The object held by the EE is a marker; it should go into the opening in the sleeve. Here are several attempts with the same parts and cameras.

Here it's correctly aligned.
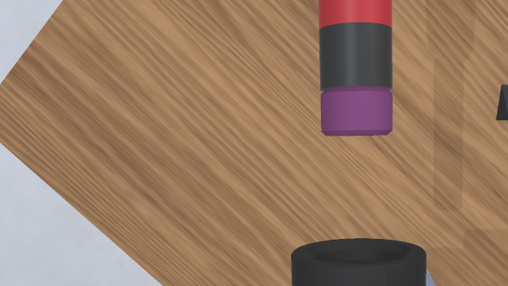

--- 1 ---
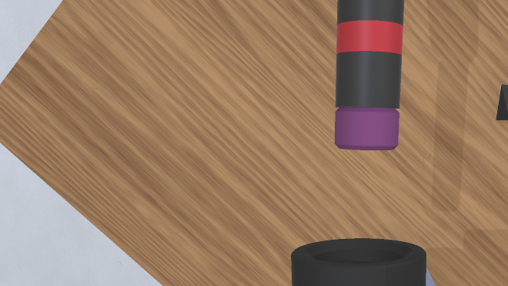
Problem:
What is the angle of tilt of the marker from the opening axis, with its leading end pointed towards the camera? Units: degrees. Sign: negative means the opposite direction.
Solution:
-2
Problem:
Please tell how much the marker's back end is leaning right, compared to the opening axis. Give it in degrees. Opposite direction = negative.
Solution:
2
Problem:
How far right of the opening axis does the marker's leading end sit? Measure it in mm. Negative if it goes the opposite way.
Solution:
2.0
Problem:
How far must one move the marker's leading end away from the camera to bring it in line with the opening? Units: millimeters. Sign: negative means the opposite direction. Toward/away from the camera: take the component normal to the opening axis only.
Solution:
-13.0
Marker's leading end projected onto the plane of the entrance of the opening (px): [367, 239]

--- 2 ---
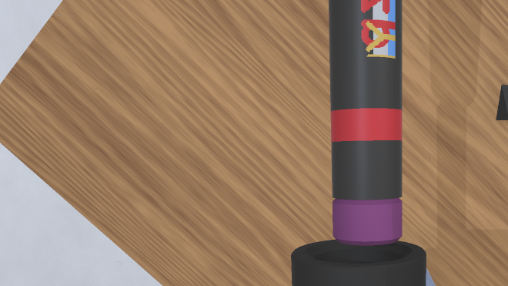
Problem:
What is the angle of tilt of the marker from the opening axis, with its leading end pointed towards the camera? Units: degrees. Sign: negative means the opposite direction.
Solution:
1
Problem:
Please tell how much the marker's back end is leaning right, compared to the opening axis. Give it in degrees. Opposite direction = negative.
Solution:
0
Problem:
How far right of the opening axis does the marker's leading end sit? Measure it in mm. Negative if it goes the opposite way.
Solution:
2.0
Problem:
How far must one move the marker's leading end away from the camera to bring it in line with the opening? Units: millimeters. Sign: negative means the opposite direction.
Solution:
0.3
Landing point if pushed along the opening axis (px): [367, 250]

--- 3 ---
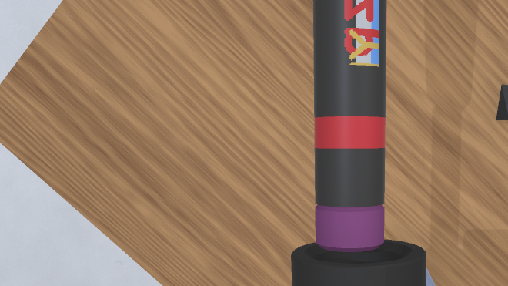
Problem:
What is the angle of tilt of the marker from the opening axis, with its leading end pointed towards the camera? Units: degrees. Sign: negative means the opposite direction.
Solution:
0
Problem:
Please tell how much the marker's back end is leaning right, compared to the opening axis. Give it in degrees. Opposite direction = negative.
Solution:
1
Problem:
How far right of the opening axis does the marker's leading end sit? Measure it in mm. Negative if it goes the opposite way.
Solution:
-1.9
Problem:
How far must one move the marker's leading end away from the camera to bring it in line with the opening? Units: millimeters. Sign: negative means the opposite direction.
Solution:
-0.3
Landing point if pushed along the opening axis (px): [349, 250]
